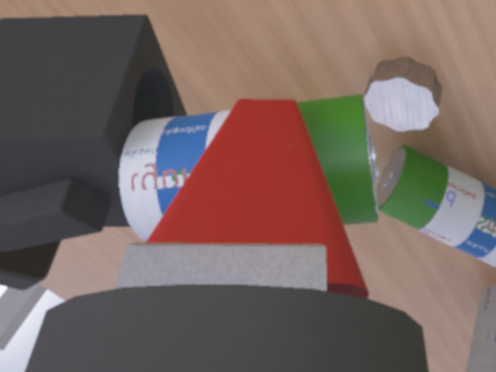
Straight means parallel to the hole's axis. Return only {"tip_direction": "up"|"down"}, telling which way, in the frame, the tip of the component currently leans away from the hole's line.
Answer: {"tip_direction": "down"}
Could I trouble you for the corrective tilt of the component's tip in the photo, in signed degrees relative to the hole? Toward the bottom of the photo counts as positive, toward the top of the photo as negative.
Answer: -5°
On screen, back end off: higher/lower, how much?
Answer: Higher, 5°
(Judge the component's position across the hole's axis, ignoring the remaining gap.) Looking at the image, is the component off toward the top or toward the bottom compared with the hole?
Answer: It's off toward the bottom of the image.
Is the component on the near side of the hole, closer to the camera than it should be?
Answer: Yes
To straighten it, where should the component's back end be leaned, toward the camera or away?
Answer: It should be leaned away from the camera.
